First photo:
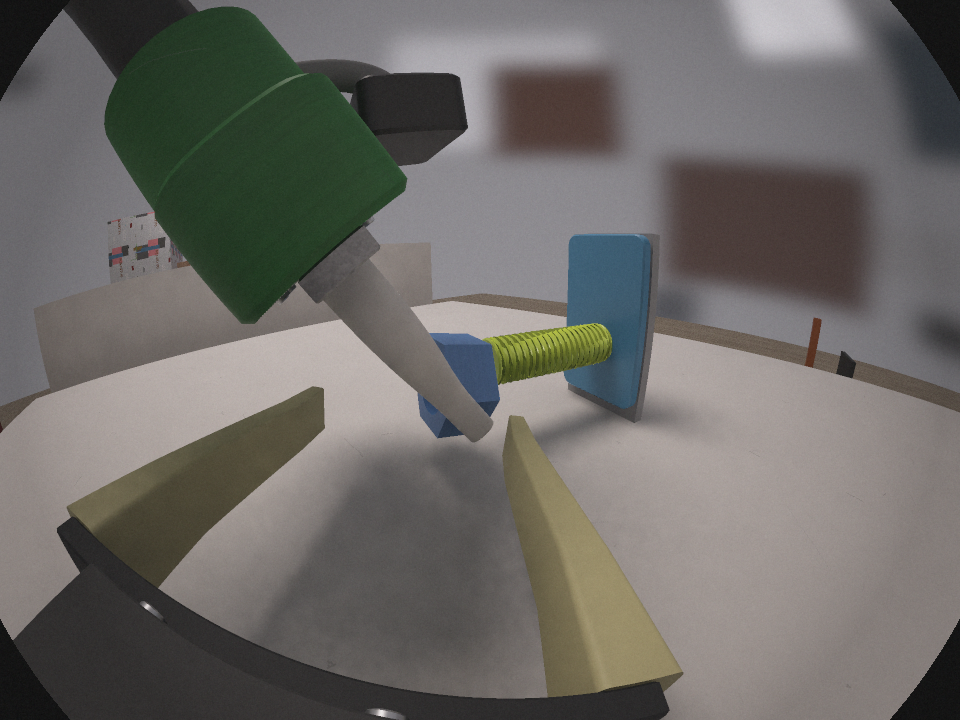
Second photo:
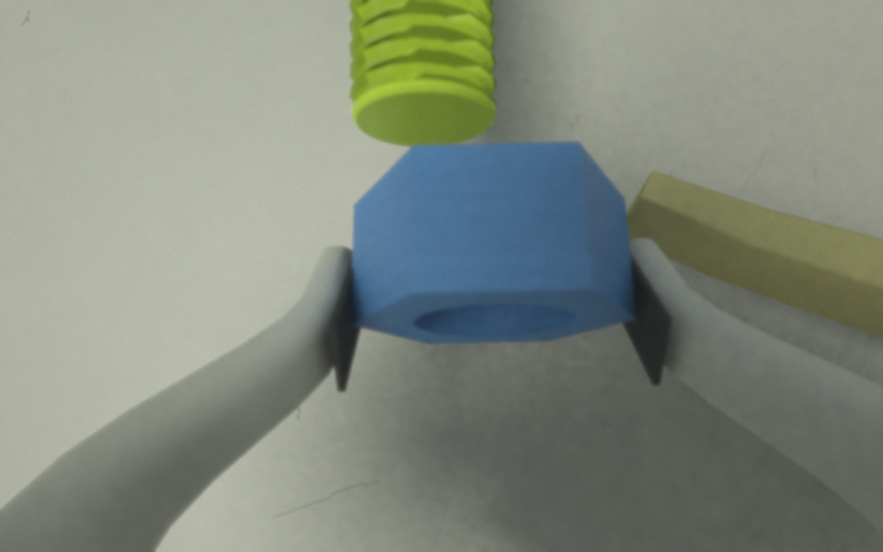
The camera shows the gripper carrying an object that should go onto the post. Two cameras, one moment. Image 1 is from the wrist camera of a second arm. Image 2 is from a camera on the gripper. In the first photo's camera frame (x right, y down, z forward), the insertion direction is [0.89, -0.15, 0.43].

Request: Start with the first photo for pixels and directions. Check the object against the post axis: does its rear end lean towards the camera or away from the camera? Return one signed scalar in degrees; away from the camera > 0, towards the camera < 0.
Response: -3
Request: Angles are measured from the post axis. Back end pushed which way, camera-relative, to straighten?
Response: Away from the camera.
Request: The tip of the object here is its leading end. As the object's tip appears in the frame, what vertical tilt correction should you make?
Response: Tip tilted up
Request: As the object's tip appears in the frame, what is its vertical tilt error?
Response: Tip tilted down
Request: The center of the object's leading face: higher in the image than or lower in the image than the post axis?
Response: lower
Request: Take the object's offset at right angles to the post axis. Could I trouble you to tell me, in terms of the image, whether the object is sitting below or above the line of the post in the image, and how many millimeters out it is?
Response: Below, 8 mm
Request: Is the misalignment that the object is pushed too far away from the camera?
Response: No
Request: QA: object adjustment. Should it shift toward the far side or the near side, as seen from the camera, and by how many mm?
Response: Far side, 8 mm
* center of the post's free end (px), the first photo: (487, 362)
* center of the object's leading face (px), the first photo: (474, 381)
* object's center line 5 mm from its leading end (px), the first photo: (464, 382)
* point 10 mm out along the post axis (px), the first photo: (468, 365)
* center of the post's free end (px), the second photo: (424, 122)
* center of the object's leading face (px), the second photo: (488, 199)
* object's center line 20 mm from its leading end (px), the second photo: (493, 319)
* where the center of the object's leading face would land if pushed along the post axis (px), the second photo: (486, 130)
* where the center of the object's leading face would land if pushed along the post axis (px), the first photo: (498, 377)
